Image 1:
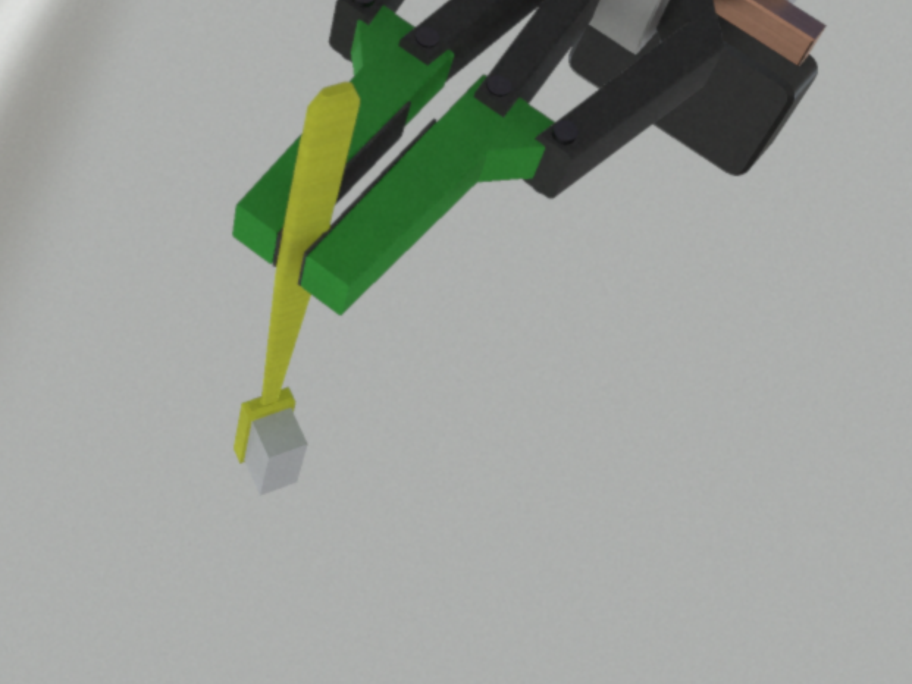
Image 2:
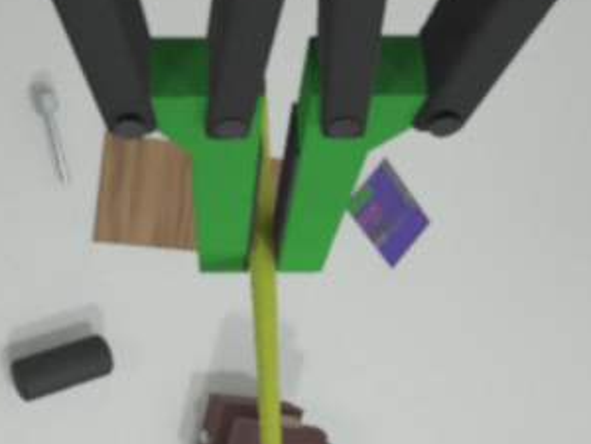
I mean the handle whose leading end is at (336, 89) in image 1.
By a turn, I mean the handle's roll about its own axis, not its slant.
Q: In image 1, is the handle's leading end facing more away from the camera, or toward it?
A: toward

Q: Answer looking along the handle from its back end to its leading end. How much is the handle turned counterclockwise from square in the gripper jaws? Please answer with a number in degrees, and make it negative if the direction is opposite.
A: 28

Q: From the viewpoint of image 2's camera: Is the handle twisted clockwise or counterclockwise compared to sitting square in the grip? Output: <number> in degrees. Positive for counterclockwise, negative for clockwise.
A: 28

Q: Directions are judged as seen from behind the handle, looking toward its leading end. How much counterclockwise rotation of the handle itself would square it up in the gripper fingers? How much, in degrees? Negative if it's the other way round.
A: -28
